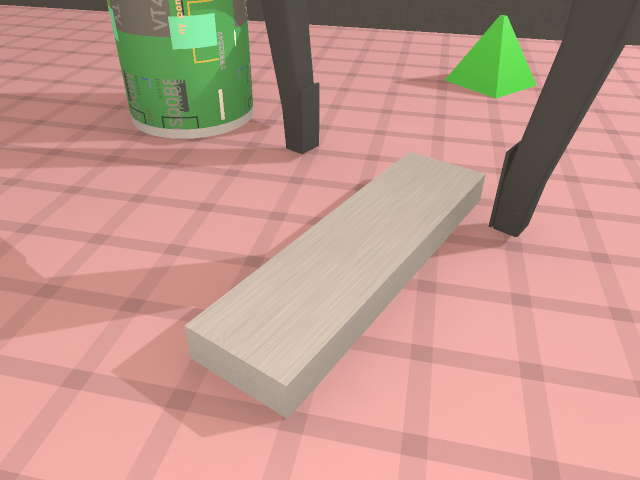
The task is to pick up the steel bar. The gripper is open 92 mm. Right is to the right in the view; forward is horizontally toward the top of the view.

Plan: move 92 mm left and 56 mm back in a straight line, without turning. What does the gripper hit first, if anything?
The steel bar
